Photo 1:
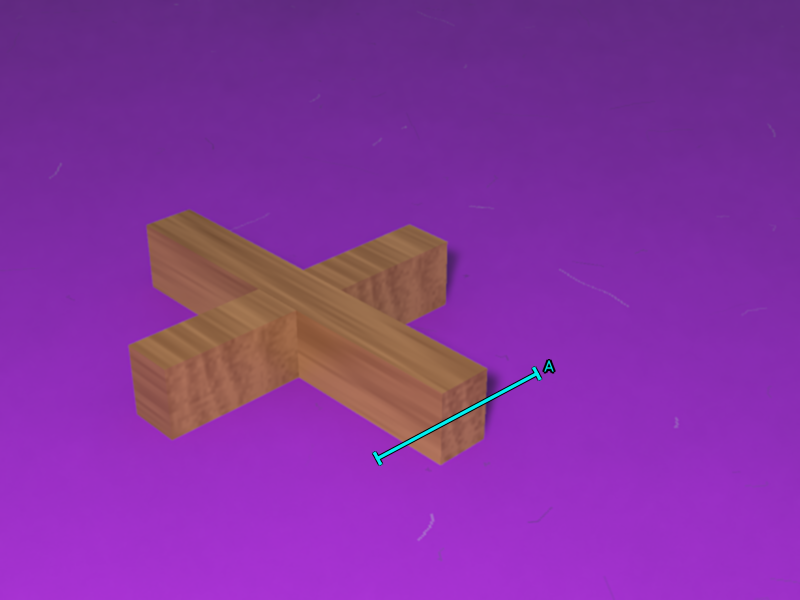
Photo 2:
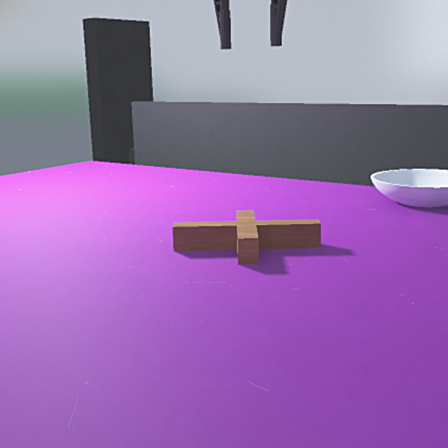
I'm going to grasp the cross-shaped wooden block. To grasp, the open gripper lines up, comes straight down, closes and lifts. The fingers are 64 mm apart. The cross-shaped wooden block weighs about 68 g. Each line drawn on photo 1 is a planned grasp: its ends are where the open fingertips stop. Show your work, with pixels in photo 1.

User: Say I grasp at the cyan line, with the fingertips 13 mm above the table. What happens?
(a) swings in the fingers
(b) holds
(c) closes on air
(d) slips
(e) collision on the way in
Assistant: Open fingertips: (377, 458) and (536, 373)
Way in: clear.
The fingers overlap it by 12 mm from their tips.
Width at the pads: 18 mm
Once gripped, the pads press on it head-on.
Weight: about 68 g
Center of mass: (301, 323), 72 mm horizontally from the middle of where it's gripped
The pads can hold that.
Answer: b
